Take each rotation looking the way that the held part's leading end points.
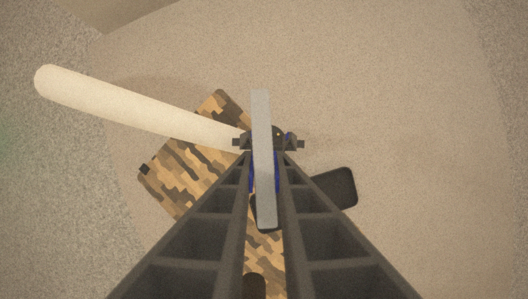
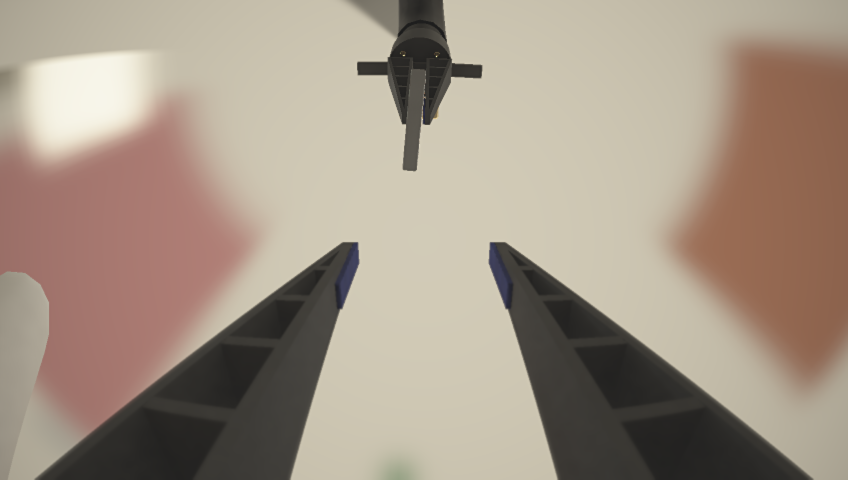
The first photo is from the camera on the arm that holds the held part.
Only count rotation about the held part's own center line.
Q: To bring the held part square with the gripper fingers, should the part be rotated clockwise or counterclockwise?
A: clockwise
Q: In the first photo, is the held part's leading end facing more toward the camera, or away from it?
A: away
